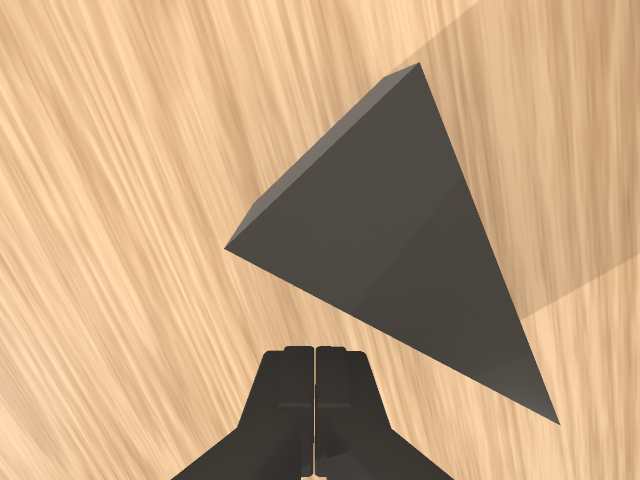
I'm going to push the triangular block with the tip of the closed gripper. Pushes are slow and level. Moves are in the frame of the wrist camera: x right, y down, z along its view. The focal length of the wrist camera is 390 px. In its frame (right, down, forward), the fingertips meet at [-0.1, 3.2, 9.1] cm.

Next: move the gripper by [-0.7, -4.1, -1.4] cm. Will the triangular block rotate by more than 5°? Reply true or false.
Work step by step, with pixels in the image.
The push goes from [314, 377] to [279, 195].
In the image, it goes mostly up.
The center of mass is at [393, 235]. Projected to the push's height, it's at [400, 248].
The push's line passes left of the center of mass.
Pushing up, left of the center of mass, turns it clockwise.
Answer: true
